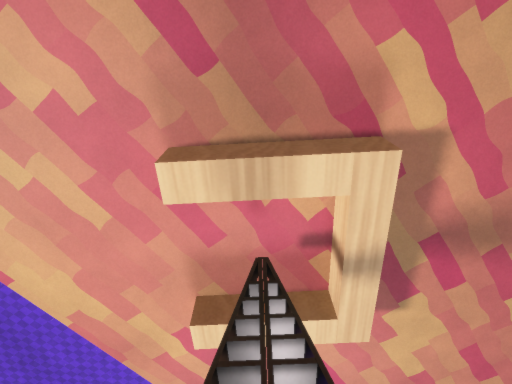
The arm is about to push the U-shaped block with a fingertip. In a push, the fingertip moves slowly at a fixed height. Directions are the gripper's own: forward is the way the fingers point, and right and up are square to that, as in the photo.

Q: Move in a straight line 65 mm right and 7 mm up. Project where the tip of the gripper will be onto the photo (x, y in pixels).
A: (387, 248)

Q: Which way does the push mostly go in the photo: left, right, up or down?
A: right

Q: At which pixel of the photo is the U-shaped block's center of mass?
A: (299, 252)

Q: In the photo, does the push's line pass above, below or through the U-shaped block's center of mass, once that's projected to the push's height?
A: Through it

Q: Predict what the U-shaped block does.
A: It slides along with almost no turn.
